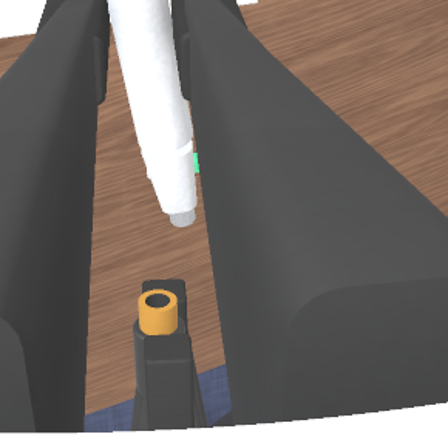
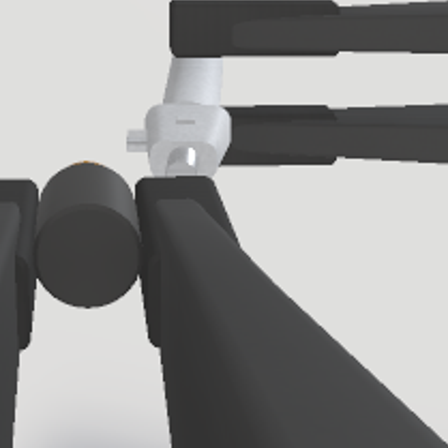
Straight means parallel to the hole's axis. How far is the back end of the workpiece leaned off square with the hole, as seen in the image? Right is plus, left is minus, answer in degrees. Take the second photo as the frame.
9°

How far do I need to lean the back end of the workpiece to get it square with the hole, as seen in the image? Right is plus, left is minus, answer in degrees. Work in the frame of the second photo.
-9°

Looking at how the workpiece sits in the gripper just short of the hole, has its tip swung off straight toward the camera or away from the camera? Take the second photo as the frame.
Its tip has swung 7° away from the camera.

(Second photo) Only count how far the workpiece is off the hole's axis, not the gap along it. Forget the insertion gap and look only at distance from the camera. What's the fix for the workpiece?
Move it toward the camera.

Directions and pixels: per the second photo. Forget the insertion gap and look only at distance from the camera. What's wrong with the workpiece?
Too far from the camera.

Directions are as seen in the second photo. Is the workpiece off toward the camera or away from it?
away

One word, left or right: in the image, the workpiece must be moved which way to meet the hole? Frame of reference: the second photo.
left

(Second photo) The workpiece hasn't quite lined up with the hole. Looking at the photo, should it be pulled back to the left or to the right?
It should be pulled back to the left.

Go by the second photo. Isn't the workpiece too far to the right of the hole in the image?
Yes
